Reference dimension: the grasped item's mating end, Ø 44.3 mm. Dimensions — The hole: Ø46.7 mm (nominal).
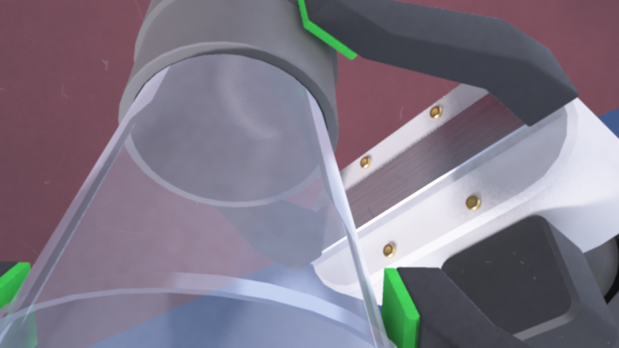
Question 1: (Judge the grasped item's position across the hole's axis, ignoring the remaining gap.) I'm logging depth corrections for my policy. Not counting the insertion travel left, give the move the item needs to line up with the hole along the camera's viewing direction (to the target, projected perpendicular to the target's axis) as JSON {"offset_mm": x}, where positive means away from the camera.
{"offset_mm": 3}
